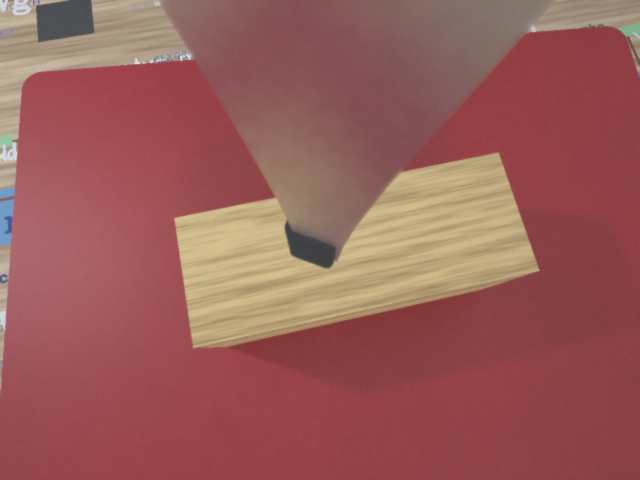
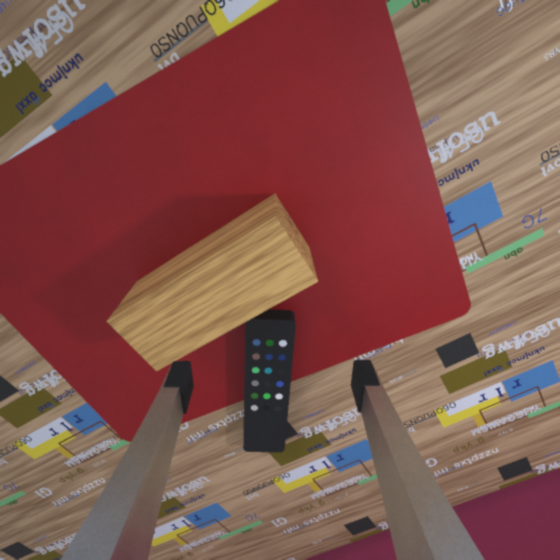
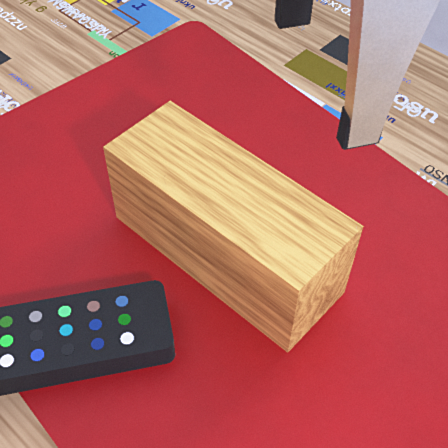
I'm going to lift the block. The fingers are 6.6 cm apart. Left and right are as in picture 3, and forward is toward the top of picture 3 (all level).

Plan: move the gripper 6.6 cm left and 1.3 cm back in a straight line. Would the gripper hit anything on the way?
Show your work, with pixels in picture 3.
Path of the gripper's tip: [322, 76] to [153, 96]
Height above the table: 17.1 cm to 17.1 cm
Nothing is in the way.
Answer: No
